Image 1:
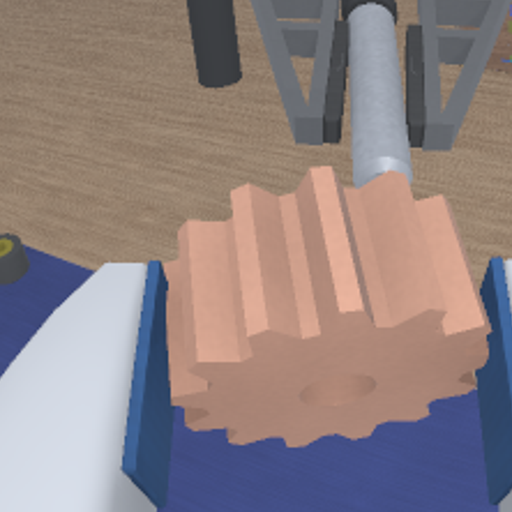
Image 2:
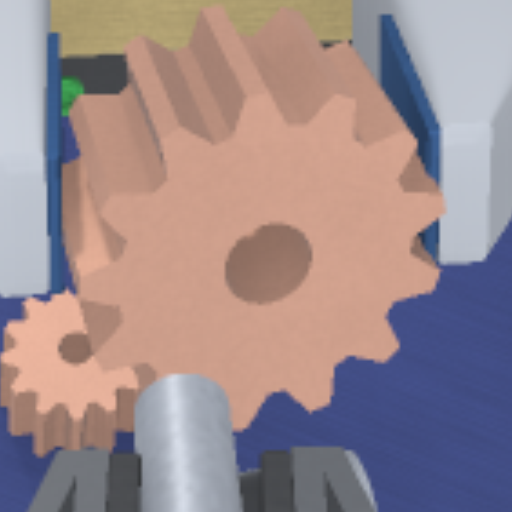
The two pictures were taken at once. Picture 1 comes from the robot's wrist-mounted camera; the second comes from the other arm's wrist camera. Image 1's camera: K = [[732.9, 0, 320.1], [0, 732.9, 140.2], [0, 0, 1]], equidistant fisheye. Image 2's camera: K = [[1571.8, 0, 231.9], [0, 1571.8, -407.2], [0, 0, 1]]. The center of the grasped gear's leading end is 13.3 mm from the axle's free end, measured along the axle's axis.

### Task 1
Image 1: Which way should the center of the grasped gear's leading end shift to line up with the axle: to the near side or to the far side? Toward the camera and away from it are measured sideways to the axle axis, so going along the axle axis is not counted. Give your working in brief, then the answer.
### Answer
Image 1: leading end at (313,263), axle at (383,185)
Image 2: leading end at (268,264), axle at (180,398)
Let g be the gap along the axis, d the offset away from image 1's camera, and s the offset to the right in image 1
s ≈ -8.8 mm
In image 1 it looks 8.4 mm out along the axis: 0.73 g + 0.68 d + 0.04 s = 8.4
In image 2 it looks 9.9 mm out along the axis: 0.72 g - 0.7 d + 0.07 s = 9.9
Solving: g = 13.3 mm, d = -1.4 mm
Answer: far side
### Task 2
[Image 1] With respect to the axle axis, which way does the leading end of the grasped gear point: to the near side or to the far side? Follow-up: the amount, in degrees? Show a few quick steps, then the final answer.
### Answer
If it were straight, the grasped gear would be seen about 53° from end-on
It's seen about 58° from end-on
Its tail end leans 58 - 53 = 5° to the far side, so its leading end points to the near side
Answer: near side, 5°
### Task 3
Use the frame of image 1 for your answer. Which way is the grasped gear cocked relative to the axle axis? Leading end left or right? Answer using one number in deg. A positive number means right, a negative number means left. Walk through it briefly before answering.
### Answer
Leading end at (313,263)
10 mm back along its center line: (328,339)
If it were straight, that would be at (312,336)
The difference has a component of 15.2 px right
At about 9.25 px/mm, that's 15.2 / 9.25 = 1.6 mm
Its tail end leans asin(1.6 / 10) = 9° that way, so its leading end points left
Answer: -9
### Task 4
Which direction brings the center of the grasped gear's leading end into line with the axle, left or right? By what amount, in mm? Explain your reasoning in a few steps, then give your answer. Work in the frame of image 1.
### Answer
Leading end at (313,263), axle at (383,185)
Gap along the axis ≈ 13.3 mm
Pushed straight on, it lands at (314,180)
Its miss has a component of 68.4 px left
Scale that way ≈ 7.77 px/mm
Offset = 68.4 / 7.77 = 8.8 mm
Answer: right, 8.8 mm
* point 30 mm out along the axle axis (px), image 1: (397,395)
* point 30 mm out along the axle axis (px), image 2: (160,158)
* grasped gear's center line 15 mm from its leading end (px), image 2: (225,168)
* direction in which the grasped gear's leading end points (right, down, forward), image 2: [0.26, 0.23, -0.94]
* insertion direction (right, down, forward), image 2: [0.10, 0.32, -0.94]
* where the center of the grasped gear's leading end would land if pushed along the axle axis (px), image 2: (288,380)
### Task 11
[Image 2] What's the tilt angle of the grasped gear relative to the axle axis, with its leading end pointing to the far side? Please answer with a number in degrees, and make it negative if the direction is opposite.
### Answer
-4
